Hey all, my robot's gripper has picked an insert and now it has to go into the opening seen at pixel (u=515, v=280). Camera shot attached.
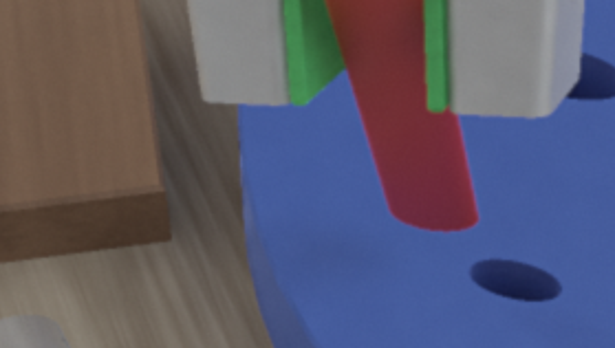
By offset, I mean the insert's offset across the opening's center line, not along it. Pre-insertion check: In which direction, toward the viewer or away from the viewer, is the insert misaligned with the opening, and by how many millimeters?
Away from the viewer, 2 mm

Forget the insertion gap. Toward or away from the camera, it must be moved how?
Toward the camera

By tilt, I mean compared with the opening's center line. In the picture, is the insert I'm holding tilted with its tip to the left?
No

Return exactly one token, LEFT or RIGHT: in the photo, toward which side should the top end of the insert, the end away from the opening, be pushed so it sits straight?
RIGHT

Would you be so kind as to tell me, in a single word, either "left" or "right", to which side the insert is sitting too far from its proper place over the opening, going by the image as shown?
left

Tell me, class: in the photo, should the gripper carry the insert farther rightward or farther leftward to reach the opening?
It should carry it farther rightward.

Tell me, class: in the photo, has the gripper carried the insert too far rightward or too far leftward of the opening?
It has carried it too far leftward.

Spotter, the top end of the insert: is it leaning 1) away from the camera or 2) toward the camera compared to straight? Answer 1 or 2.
2

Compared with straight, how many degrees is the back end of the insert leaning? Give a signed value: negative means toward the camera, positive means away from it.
-5.4°
